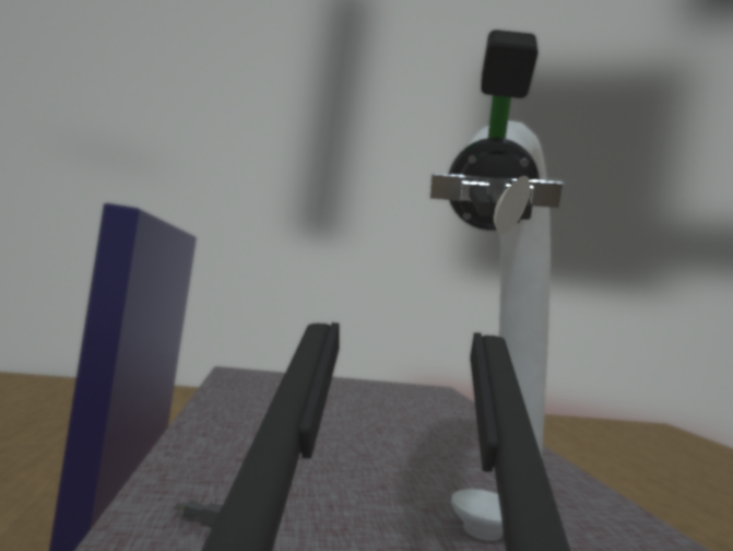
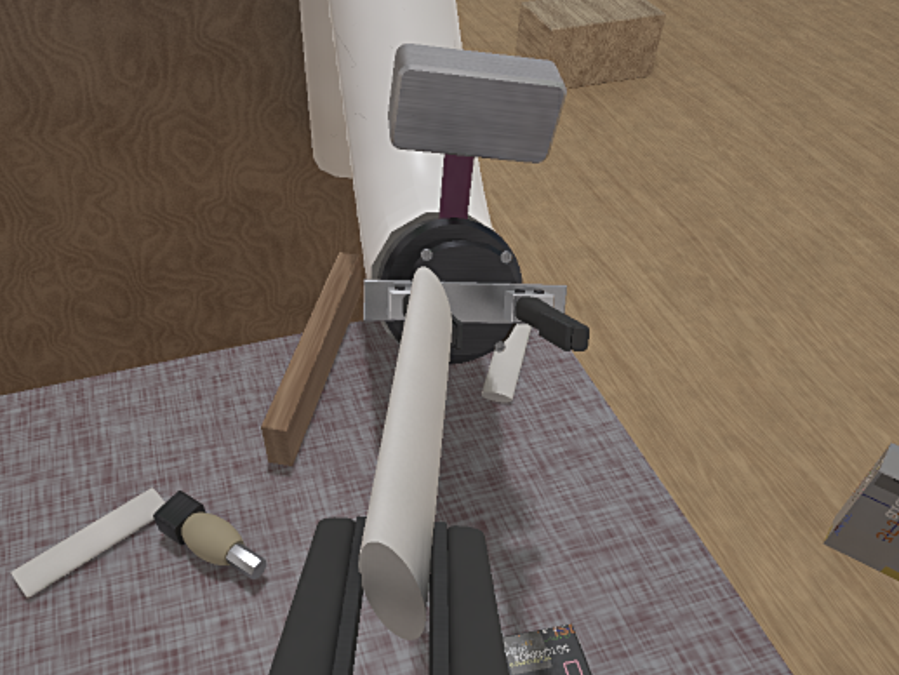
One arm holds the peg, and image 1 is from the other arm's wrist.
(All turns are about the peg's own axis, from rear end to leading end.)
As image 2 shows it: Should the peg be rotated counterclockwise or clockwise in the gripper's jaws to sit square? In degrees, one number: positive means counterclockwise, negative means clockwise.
-18
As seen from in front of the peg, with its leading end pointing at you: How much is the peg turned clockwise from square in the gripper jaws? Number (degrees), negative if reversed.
18
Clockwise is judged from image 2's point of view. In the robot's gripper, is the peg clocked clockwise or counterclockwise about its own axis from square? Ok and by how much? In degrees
Counterclockwise, 18 deg
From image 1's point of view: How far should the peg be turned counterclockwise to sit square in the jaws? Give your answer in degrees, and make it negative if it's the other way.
18
